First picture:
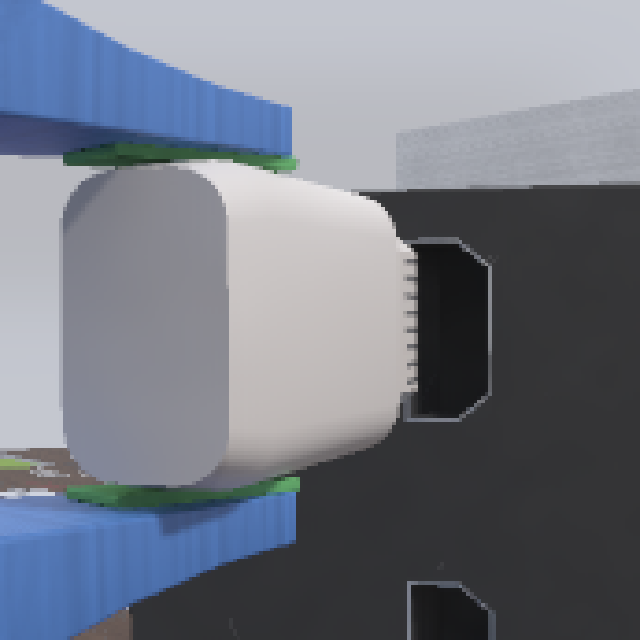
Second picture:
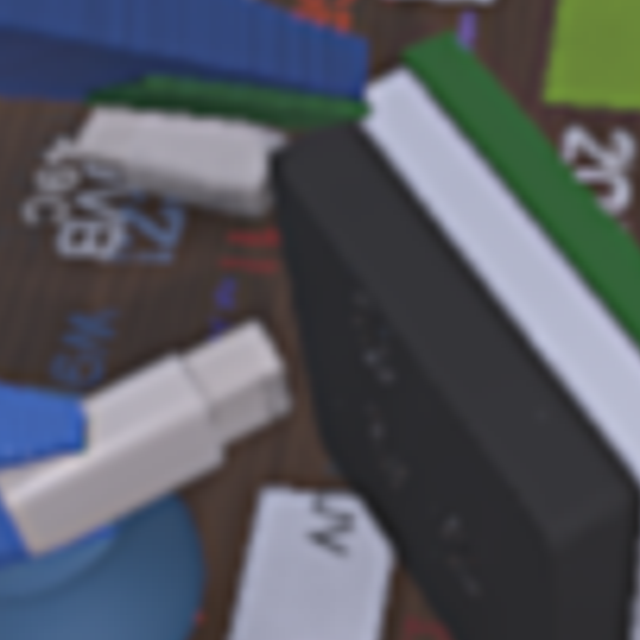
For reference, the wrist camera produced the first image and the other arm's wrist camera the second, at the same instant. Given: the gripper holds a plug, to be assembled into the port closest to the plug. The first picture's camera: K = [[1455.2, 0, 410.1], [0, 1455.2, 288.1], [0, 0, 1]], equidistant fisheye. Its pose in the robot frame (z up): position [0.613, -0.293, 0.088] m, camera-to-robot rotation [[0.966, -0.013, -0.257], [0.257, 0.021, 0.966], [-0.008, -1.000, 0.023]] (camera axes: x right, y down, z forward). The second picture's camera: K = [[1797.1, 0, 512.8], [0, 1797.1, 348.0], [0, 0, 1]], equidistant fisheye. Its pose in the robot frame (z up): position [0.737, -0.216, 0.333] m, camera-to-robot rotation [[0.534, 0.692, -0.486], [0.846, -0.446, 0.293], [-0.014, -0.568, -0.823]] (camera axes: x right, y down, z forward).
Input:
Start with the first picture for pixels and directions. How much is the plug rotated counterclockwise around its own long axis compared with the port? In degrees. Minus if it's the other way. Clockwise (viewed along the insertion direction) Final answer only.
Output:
0
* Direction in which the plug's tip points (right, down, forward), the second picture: [0.85, -0.45, 0.29]

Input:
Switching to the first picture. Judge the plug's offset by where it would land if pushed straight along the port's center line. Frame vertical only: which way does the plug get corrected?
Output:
Toward the bottom
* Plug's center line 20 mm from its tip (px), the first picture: (303, 323)
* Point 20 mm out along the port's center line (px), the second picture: (268, 394)
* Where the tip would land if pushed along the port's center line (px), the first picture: (420, 321)

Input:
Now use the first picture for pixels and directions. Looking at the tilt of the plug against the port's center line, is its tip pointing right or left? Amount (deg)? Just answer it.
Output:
0°
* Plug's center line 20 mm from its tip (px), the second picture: (168, 425)
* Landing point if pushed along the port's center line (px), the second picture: (363, 324)
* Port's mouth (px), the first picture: (448, 330)
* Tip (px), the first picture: (374, 321)
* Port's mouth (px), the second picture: (372, 340)
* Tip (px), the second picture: (274, 370)
